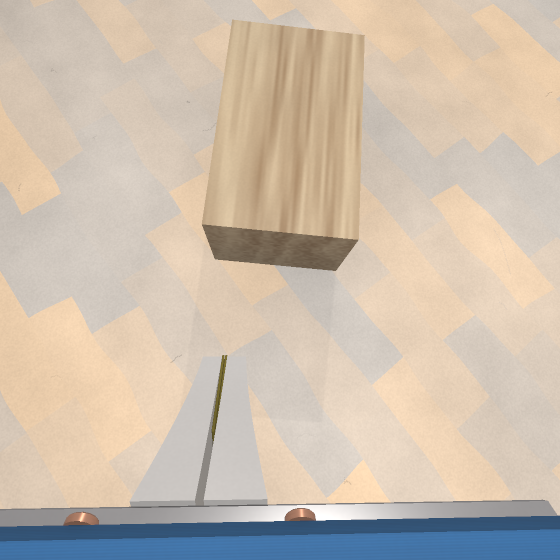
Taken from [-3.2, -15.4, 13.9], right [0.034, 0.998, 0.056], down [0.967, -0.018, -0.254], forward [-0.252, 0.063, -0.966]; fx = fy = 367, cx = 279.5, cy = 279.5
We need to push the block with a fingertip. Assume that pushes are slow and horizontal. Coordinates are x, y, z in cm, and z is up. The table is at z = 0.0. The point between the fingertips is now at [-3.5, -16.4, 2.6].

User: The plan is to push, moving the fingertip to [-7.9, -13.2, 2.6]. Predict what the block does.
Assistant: It slides, and turns counterclockwise by about 10° (seen from above).

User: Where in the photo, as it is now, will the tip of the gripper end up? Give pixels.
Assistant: [321, 226]

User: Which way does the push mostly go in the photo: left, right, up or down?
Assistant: up

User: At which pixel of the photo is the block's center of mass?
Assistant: [286, 151]
